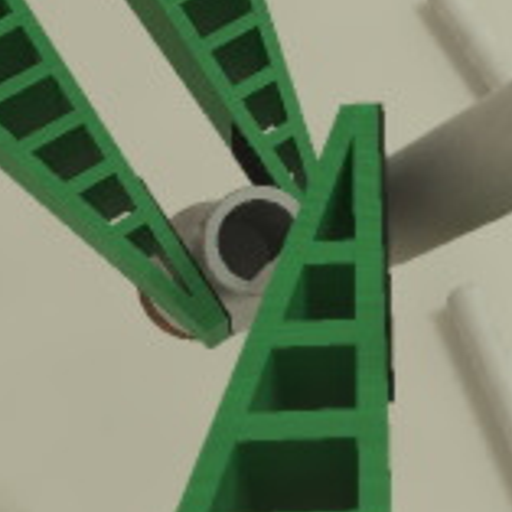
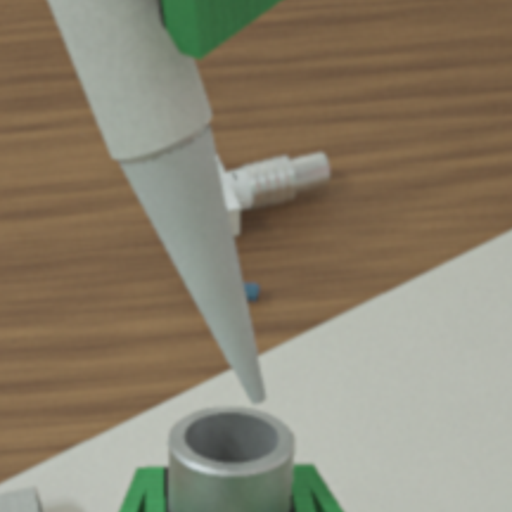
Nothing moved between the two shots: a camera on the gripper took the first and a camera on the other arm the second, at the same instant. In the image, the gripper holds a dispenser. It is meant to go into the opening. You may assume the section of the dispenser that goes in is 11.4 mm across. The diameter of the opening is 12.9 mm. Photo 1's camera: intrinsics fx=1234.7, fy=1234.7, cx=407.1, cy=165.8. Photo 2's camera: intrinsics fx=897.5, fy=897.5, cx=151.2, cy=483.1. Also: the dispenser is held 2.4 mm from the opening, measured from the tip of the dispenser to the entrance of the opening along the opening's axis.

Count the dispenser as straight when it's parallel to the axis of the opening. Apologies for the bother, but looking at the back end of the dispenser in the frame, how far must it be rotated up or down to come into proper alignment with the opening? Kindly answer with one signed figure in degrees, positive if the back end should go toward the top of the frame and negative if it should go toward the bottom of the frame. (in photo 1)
-10.5°

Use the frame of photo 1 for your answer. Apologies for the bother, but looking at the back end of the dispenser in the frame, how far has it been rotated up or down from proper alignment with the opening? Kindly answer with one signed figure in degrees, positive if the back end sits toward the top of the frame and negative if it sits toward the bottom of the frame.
+10.5°

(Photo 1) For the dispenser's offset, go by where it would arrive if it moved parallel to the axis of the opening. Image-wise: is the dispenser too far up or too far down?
Too far down

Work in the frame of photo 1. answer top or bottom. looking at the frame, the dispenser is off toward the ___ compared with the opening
bottom
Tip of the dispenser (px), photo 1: (257, 286)
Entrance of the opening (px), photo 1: (259, 240)
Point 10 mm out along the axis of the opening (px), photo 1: (267, 235)
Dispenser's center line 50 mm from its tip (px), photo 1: (431, 191)
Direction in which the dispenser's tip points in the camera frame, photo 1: [-0.51, 0.30, 0.81]
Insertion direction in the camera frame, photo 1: [-0.24, 0.14, 0.96]
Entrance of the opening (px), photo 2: (231, 436)
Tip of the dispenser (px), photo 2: (258, 399)
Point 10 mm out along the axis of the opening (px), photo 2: (233, 371)
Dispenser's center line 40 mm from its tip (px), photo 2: (154, 118)
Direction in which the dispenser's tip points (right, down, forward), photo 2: [0.36, 0.76, 0.54]
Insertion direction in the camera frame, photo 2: [0.02, 0.82, 0.58]
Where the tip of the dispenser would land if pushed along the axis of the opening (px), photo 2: (257, 414)
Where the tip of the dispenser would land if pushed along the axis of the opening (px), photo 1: (255, 286)
